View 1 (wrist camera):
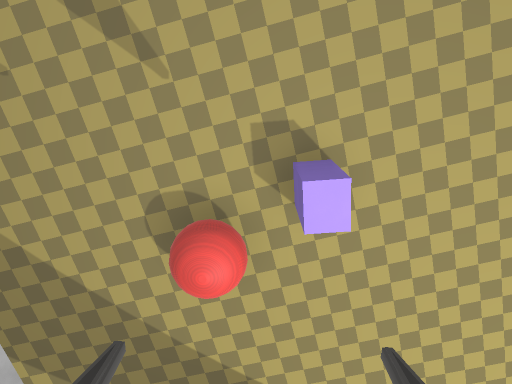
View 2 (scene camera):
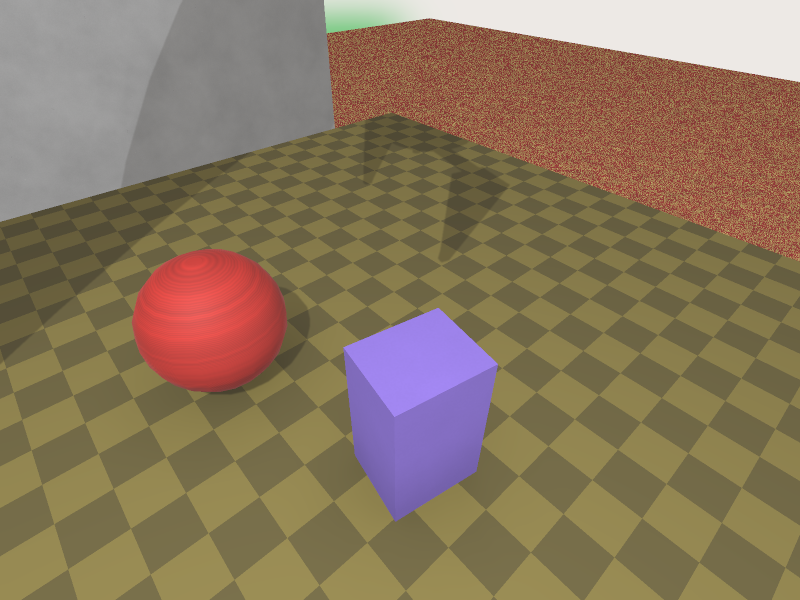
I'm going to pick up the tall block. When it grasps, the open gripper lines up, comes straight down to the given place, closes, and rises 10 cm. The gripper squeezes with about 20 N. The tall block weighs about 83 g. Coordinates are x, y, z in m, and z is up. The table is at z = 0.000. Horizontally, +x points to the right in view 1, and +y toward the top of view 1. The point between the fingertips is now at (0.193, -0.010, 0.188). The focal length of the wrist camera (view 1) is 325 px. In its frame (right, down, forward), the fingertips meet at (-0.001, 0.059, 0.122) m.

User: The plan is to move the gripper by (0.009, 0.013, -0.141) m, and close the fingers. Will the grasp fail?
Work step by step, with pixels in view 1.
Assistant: Open fingertips: (206, 197) and (329, 200)
Their height above the table: 0.047 m
Way in: a finger hits the tall block at (337, 205).
Answer: Yes
